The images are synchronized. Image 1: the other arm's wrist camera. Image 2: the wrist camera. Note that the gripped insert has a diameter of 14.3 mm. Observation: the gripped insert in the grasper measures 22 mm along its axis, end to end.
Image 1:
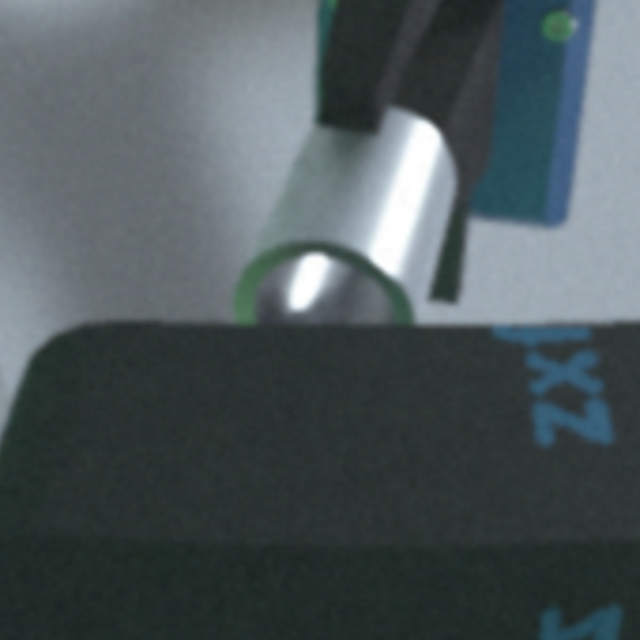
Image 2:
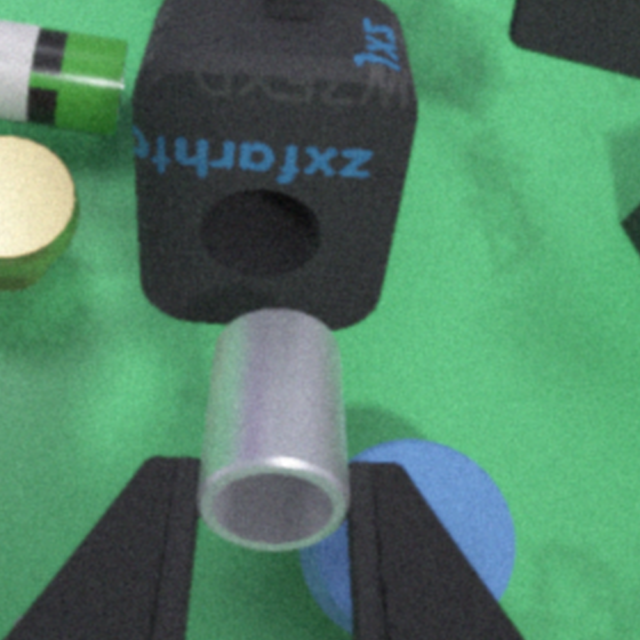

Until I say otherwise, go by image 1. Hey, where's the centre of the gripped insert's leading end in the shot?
[323, 317]

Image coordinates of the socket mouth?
[343, 512]

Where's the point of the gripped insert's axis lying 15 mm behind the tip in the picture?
[361, 215]

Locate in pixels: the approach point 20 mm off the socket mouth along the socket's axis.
[350, 332]

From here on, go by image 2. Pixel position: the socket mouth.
[260, 235]

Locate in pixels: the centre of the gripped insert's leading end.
[276, 357]

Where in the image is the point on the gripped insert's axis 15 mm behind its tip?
[274, 454]

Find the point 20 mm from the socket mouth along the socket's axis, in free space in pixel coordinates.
[253, 356]

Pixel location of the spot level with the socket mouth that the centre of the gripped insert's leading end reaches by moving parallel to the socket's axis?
[280, 247]

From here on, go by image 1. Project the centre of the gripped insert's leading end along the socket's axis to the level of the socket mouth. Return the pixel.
[313, 484]

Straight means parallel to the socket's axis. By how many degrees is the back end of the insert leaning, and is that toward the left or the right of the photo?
10°, toward the right.

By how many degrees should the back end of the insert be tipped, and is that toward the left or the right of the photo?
10°, toward the left.

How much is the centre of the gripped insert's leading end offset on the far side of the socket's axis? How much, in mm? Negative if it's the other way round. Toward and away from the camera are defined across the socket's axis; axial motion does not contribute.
-2.5

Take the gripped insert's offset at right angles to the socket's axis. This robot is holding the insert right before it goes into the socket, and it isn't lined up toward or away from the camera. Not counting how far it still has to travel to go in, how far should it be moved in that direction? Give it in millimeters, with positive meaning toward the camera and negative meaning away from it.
-2.5 mm

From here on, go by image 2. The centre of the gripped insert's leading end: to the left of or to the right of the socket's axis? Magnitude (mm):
2.6 mm right

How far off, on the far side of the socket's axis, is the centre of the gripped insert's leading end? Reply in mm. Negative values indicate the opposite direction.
2.0
